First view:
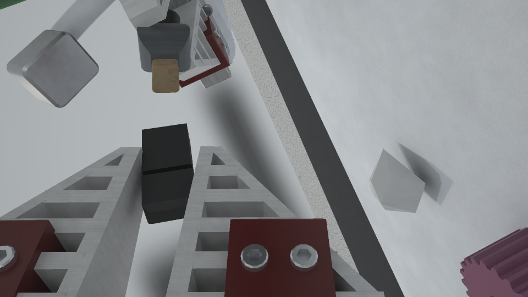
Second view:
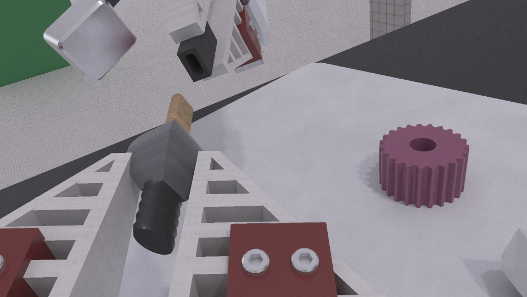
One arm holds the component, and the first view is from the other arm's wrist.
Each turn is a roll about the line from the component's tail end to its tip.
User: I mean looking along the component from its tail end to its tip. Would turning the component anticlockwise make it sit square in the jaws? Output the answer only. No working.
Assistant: No
